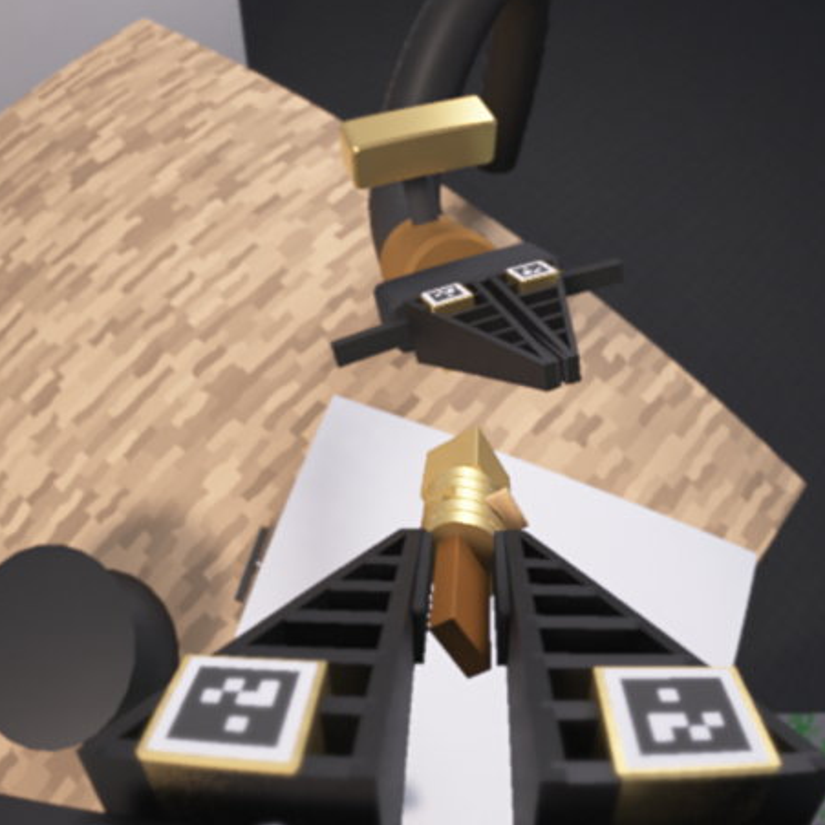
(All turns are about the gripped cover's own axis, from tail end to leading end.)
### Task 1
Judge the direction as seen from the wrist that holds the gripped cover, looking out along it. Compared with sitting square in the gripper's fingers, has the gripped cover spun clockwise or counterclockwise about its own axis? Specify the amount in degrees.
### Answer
32 deg counterclockwise
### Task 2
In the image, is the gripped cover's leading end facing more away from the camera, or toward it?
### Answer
away
